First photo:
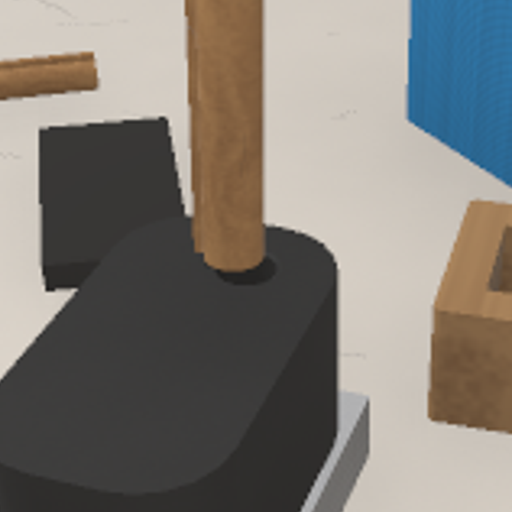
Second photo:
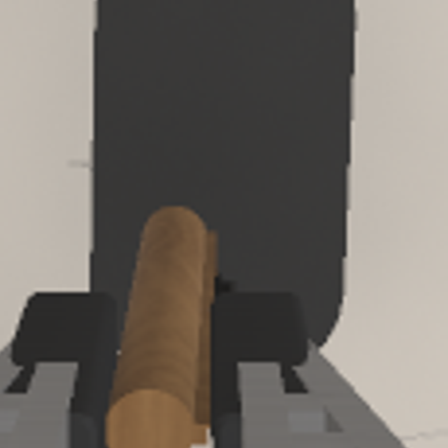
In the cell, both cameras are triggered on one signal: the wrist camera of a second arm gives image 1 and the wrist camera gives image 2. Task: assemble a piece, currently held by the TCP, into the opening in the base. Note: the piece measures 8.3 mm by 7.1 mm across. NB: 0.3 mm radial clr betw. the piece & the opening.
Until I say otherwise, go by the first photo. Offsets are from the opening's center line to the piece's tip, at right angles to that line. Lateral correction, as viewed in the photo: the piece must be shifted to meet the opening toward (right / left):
Right
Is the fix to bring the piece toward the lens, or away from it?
Away from the lens, 8.2 mm.
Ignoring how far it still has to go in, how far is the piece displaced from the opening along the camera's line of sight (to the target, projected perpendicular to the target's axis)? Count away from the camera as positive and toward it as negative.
-8.2 mm
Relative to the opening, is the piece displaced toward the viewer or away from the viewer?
Toward the viewer
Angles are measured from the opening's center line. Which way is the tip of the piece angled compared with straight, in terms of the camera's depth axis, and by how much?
Toward the camera, 3°
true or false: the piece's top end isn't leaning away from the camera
false
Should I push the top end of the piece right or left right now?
Left
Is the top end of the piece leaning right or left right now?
Right
